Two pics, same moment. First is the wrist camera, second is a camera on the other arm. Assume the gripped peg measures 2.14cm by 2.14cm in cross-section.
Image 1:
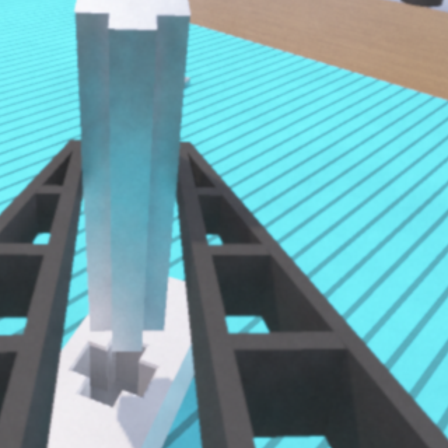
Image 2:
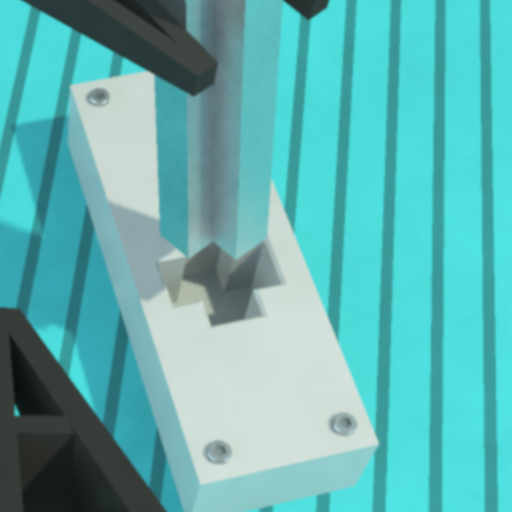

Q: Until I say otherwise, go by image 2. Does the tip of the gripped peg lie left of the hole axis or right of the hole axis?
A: Left
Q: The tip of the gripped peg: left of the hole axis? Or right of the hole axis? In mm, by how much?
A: Left, 4 mm
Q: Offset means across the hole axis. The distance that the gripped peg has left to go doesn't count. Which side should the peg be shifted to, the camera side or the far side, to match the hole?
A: The far side, 2 mm.
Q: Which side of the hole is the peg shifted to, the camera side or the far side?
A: The camera side, 2 mm.
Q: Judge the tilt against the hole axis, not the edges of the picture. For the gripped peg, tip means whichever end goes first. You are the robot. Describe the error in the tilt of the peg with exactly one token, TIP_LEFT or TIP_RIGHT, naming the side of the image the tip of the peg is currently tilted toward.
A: TIP_RIGHT
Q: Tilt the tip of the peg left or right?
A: Left
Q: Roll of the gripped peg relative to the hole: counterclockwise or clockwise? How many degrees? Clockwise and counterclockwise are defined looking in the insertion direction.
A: Counterclockwise, 25°
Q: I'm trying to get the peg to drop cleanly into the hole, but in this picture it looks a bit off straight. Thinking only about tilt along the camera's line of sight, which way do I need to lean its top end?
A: Toward the camera
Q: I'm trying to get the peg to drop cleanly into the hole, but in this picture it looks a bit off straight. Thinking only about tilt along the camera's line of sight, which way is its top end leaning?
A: Away from the camera
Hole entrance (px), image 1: (114, 368)
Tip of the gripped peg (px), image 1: (127, 318)
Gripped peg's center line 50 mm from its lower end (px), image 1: (129, 191)
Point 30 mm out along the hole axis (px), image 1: (113, 296)
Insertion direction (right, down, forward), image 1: [-0.03, 0.89, 0.46]
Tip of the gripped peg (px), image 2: (214, 218)
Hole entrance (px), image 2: (219, 271)
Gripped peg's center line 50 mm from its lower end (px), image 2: (216, 27)
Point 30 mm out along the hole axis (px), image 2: (239, 190)
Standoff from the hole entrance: 23 mm
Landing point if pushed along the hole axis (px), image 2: (200, 276)
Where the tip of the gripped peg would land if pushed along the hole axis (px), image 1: (127, 371)
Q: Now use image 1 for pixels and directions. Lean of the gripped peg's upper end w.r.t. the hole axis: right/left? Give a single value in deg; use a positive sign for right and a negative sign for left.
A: 1
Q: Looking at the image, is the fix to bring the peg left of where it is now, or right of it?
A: The fix is to bring it left.
